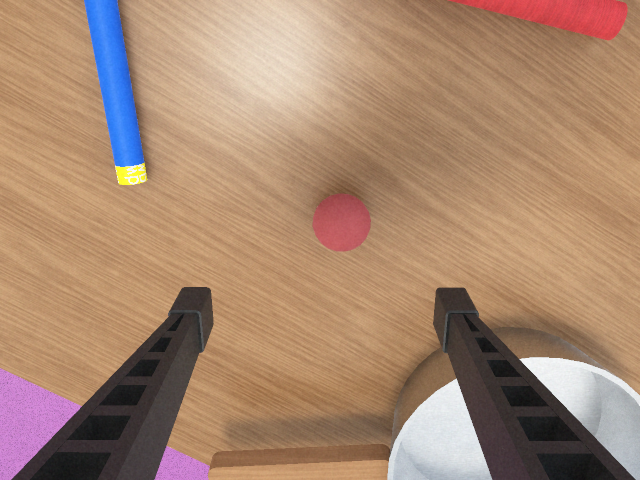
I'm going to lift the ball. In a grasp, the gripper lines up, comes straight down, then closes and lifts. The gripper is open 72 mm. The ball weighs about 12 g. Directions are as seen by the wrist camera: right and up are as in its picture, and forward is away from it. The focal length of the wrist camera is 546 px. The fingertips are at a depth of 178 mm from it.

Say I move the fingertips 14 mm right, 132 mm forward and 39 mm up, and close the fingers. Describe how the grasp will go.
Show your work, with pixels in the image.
Open fingertips: (283, 209) and (410, 209)
Their height above the table: 17 mm
Way in: clear.
The fingers overlap it by 16 mm from their tips.
Width at the pads: 32 mm
Once gripped, the pads press on it about 15° from head-on.
Weight: about 12 g
Center of mass: (341, 222), 8 mm horizontally from the middle of where it's gripped
The pads can hold that.
Answer: It's held firmly, and lifts cleanly.
